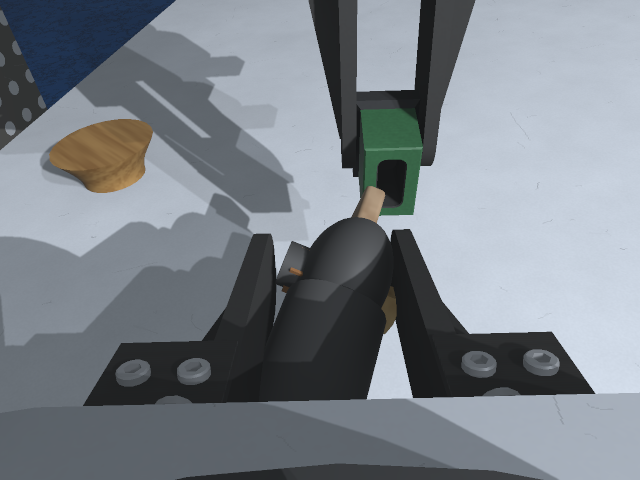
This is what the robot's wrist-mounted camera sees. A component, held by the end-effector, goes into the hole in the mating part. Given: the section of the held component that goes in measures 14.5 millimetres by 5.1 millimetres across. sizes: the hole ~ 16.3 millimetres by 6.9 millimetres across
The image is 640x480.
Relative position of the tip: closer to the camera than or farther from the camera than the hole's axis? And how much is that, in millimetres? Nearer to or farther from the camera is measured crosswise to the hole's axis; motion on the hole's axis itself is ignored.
1.2 mm farther

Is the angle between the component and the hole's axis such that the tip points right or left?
right

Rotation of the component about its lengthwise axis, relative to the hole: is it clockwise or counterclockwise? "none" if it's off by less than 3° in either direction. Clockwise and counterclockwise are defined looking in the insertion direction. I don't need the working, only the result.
clockwise

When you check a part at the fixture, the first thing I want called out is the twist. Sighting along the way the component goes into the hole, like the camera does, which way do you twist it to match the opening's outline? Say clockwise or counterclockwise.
counterclockwise

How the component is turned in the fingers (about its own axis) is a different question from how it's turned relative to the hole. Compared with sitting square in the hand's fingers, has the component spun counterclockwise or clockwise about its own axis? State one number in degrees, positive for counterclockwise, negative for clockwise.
-17

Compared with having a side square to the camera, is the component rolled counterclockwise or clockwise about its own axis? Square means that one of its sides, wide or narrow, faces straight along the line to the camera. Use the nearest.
clockwise
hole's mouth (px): [390, 184]
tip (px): [368, 205]
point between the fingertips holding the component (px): [332, 258]
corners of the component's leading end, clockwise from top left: [367, 184], [386, 191], [368, 224], [351, 217]
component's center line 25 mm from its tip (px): [342, 283]
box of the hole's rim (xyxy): [376, 160, 405, 207]
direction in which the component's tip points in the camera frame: [0.28, -0.75, 0.59]
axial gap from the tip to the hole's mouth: 5.1 mm
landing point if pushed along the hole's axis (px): [366, 191]
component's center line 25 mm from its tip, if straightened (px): [375, 284]
